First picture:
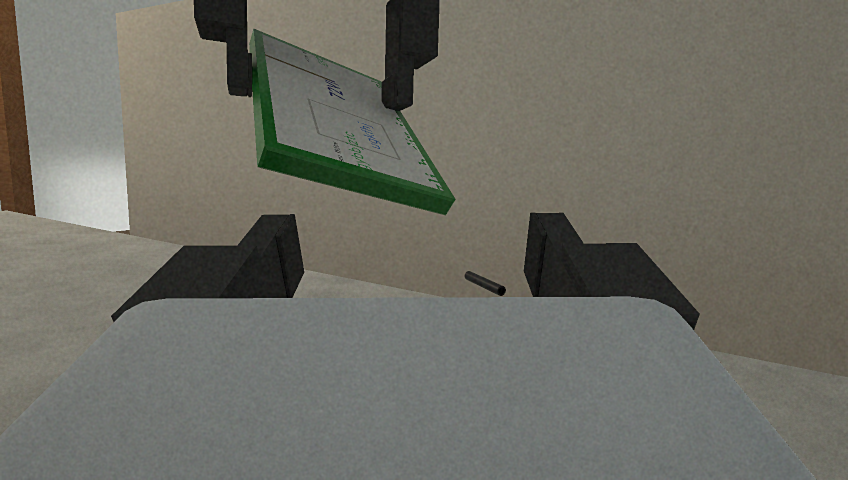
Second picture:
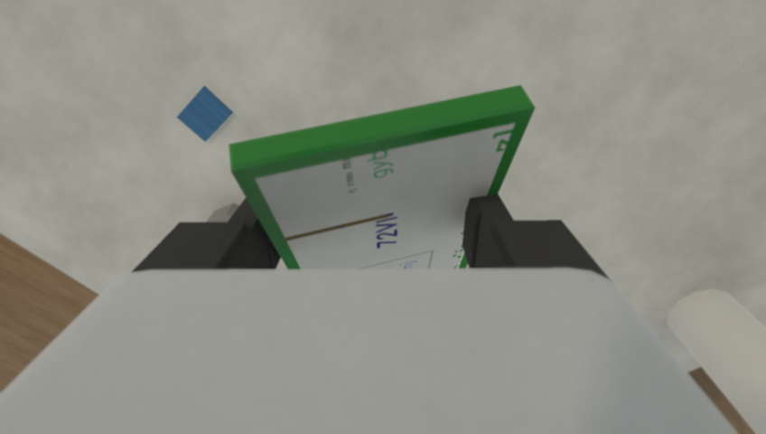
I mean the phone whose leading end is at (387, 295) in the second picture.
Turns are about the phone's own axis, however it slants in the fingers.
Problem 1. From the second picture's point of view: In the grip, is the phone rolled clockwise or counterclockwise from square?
counterclockwise
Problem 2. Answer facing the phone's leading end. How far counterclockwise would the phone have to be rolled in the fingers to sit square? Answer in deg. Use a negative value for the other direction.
15
